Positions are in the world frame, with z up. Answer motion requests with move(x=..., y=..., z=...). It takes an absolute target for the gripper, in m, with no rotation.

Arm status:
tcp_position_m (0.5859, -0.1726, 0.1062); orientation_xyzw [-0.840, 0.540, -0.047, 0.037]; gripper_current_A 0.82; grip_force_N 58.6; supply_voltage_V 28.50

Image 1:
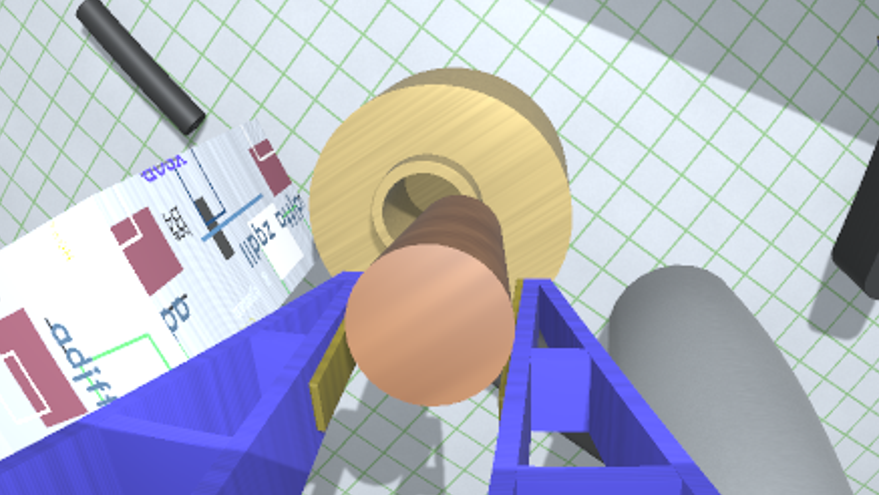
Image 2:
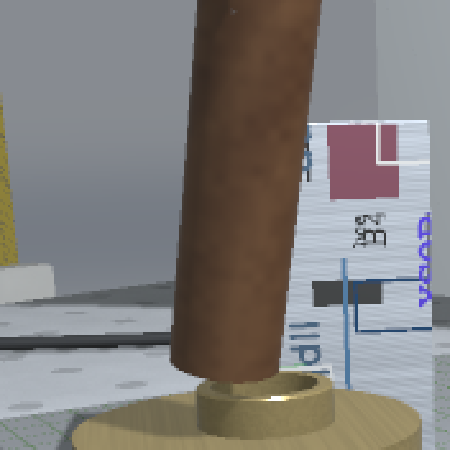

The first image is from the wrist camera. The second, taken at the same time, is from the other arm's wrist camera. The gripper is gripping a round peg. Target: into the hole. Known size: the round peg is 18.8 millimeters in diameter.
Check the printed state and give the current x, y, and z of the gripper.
(0.5859, -0.1726, 0.1062)
